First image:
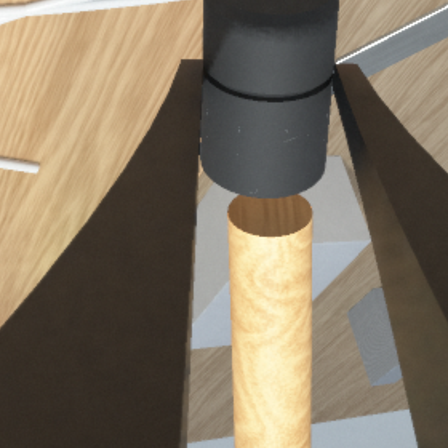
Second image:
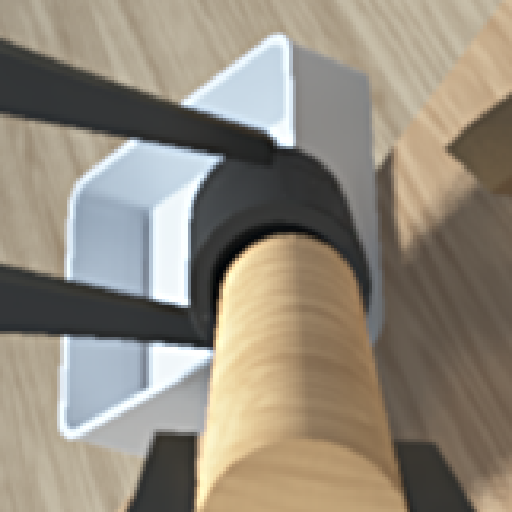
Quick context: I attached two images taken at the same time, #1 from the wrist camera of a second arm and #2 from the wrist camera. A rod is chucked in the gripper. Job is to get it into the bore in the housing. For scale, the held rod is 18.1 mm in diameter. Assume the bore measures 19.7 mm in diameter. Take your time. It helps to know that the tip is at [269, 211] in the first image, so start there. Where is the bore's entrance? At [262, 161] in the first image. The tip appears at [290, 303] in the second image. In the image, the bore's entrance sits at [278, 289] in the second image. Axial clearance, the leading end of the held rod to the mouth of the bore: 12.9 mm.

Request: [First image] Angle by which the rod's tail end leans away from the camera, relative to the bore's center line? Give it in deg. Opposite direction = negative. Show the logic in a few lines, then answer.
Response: Tip at [269, 211]
50 mm back along its center line: [272, 395]
If it were straight, that would be at [259, 386]
The difference has a component of 7.8 px towards the camera
At about 3.51 px/mm, that's 7.8 / 3.51 = 2.2 mm
Its tail end leans asin(2.2 / 50) = 3° that way, so its tip points away from the camera
Answer: -3

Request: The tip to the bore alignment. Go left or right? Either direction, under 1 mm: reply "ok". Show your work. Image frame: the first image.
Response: Tip at [269, 211], bore at [262, 161]
Gap along the axis ≈ 12.9 mm
Pushed straight in, it lands at [272, 159]
Its miss has a component of 10.2 px right
Scale that way ≈ 4.84 px/mm
Offset = 10.2 / 4.84 = 2.1 mm
Answer: left

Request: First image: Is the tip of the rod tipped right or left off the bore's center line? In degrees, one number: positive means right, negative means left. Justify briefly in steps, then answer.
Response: Tip at [269, 211]
50 mm back along its center line: [272, 395]
If it were straight, that would be at [259, 386]
The difference has a component of 12.9 px right
At about 4.31 px/mm, that's 12.9 / 4.31 = 3.0 mm
Its tail end leans asin(3.0 / 50) = 3° that way, so its tip points left
Answer: -3
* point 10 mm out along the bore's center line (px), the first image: [260, 201]
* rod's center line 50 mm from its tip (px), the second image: [296, 416]
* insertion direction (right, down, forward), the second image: [0.02, -0.24, 0.97]
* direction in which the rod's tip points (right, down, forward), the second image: [0.06, -0.18, 0.98]
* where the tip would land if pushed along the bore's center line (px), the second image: [286, 275]

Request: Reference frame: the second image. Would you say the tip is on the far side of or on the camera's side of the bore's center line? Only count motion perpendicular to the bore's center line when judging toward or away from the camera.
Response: camera's side

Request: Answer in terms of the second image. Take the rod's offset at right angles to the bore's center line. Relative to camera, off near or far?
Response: Near
